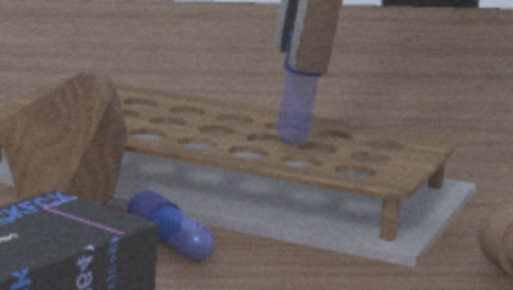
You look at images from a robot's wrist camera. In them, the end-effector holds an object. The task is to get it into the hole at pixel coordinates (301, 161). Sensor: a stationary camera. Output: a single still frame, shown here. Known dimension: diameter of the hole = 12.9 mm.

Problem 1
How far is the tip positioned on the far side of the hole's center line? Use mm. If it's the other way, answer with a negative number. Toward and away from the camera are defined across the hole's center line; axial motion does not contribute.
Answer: 11

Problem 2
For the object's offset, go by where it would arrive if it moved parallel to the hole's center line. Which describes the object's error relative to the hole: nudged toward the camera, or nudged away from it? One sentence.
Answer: It's nudged away from the camera.

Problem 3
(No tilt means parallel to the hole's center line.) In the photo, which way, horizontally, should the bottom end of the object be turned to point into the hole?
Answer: Right

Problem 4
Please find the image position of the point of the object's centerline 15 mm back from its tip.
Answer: (298, 99)

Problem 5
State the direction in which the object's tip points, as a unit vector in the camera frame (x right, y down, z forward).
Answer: [-0.14, 0.96, 0.23]

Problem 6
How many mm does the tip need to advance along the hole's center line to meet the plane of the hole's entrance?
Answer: 2 mm

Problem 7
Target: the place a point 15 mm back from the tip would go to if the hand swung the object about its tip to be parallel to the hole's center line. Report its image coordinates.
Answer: (294, 99)

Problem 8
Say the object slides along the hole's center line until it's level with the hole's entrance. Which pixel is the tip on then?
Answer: (289, 150)
